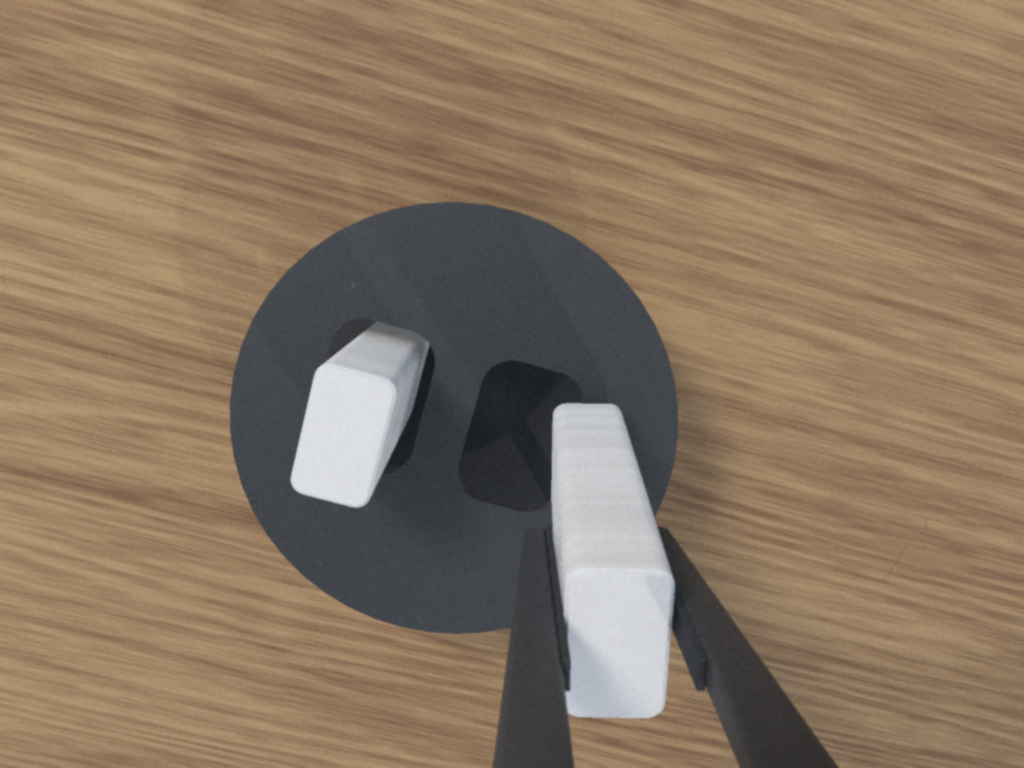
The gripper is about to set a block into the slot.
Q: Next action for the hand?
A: Tilt the block's tail end 3 deg right and 6 deg closer to the camera, pivoting on its leading end. Turn it 16 deg clockwise, as seen from its tail end. Shift the block 12 mm left and 5 mm closer to the camera. Then guide it straight in.

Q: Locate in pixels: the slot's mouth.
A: (519, 438)

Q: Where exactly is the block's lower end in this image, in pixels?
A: (585, 456)

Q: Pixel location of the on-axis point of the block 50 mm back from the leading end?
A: (612, 621)

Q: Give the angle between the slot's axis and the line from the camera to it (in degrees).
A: 17 deg

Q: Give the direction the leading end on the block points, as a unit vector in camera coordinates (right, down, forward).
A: [0.03, -0.33, 0.94]

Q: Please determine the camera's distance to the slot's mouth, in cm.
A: 14.4 cm

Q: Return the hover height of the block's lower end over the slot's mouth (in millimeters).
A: 3 mm

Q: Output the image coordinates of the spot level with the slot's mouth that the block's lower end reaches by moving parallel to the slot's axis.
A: (584, 451)

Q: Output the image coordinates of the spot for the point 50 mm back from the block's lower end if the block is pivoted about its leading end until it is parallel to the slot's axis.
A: (628, 581)
